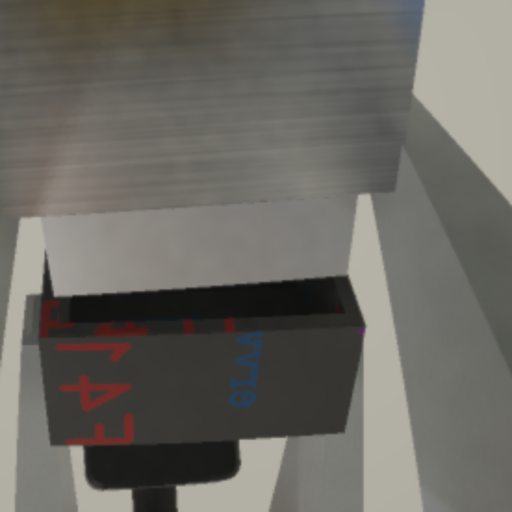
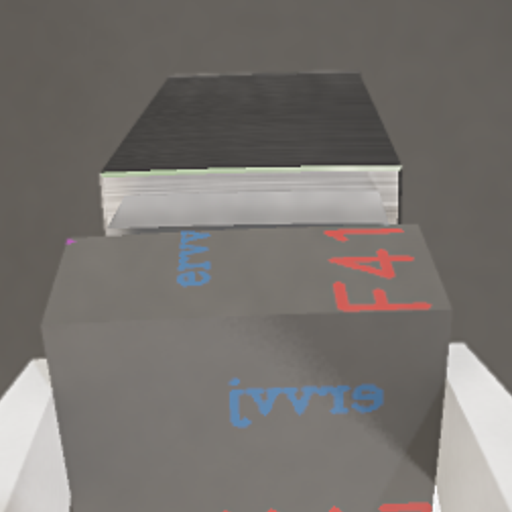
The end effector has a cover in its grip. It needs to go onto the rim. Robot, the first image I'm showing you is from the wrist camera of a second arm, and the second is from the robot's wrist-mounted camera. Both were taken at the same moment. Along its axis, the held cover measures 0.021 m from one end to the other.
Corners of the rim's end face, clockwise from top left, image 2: [106, 228], [388, 223], [383, 409], [124, 410]
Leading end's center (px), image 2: [247, 344]
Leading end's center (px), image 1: [194, 254]
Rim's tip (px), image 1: [193, 214]
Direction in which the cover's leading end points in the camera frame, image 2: [0.02, -0.60, 0.80]
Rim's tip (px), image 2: [250, 320]
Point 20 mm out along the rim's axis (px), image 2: [243, 388]

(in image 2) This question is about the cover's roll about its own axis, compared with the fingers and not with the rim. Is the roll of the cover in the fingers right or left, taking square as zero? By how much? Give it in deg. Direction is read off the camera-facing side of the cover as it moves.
0°
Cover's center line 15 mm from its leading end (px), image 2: [250, 412]
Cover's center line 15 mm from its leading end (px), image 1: [191, 334]
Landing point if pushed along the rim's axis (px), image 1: [193, 214]

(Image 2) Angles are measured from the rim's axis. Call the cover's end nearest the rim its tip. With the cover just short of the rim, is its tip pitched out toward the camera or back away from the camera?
Out toward the camera
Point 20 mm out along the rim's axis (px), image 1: [195, 314]
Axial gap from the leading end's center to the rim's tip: 0.75 cm

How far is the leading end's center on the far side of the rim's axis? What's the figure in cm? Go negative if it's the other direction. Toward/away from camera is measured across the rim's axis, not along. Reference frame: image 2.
0.00

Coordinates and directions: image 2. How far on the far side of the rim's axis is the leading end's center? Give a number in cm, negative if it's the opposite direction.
0.00
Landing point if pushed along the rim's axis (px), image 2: [249, 321]

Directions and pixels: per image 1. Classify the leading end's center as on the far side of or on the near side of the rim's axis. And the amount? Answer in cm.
0.00 cm
